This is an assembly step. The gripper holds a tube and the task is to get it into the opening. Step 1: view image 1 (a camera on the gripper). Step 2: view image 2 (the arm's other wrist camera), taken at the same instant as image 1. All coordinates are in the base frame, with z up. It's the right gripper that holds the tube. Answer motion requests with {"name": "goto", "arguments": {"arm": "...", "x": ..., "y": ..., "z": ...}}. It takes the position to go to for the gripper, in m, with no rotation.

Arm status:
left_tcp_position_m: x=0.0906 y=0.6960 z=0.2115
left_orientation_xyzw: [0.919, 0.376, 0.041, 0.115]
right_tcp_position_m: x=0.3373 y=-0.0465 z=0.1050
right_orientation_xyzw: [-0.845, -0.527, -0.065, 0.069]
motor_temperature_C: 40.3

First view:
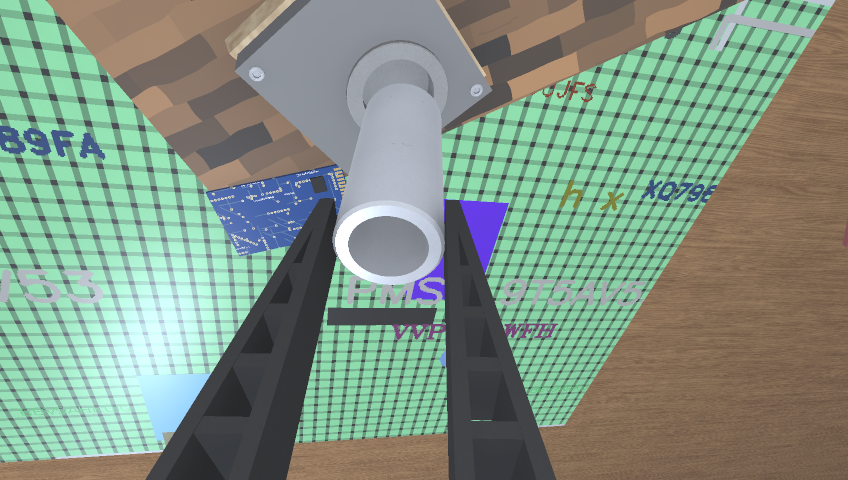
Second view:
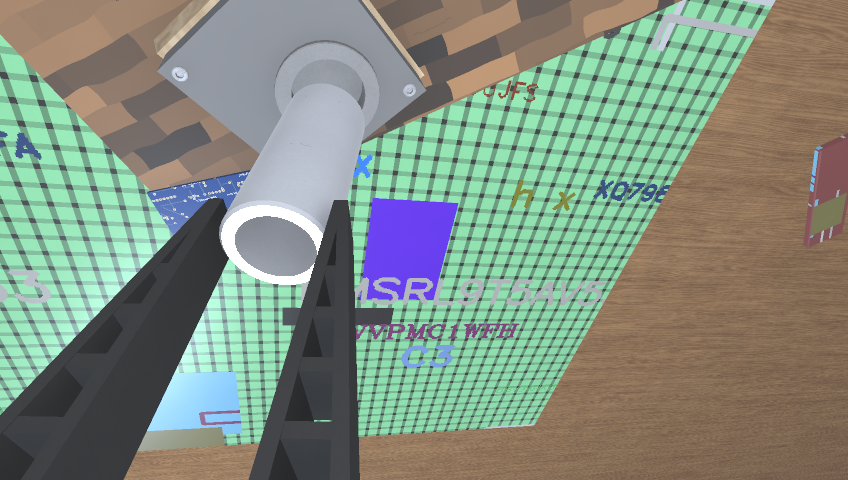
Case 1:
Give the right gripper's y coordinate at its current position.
-0.0465
